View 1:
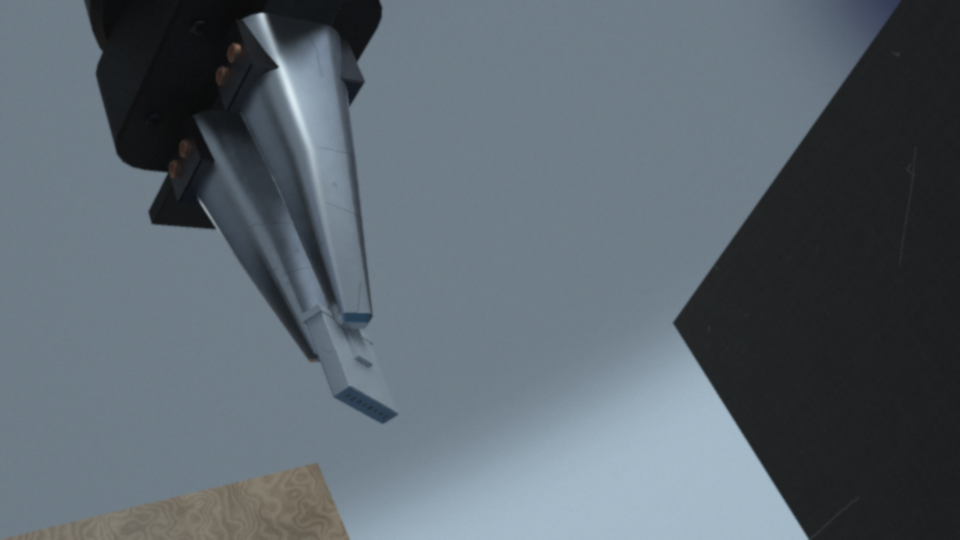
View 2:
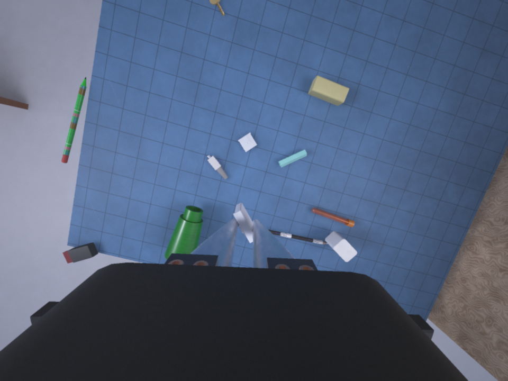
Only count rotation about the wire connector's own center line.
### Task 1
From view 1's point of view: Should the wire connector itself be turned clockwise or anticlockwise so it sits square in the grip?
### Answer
anticlockwise
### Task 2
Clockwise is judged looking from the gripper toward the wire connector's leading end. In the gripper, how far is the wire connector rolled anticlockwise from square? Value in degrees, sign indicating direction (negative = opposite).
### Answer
31.3
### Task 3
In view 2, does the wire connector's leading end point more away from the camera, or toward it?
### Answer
away
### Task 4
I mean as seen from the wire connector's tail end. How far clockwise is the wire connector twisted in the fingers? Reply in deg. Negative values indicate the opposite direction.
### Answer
-31.3
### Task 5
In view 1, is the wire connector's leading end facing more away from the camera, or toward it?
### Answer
toward
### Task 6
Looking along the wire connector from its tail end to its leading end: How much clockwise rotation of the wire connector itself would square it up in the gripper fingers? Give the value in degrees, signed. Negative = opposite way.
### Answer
31.3
